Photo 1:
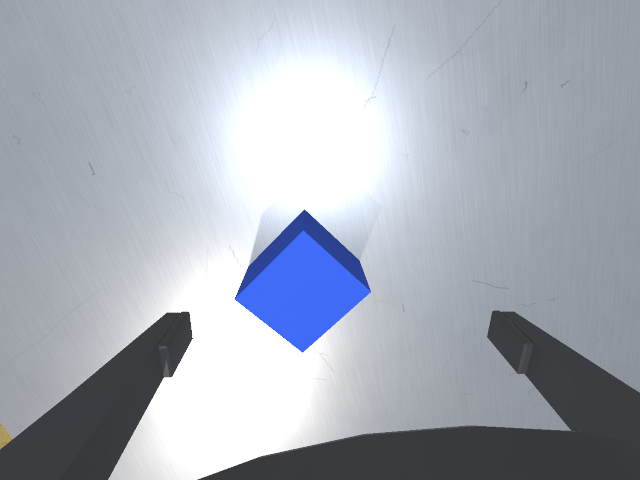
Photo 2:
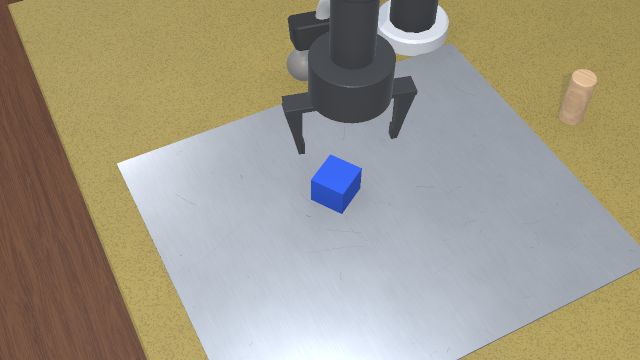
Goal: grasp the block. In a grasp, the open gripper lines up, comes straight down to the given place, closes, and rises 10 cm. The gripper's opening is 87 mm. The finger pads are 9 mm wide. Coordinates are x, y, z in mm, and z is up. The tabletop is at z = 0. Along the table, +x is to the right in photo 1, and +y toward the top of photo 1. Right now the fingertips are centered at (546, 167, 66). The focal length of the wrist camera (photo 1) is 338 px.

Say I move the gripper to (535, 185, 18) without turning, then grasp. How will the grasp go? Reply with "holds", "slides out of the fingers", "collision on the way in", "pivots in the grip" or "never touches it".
slides out of the fingers
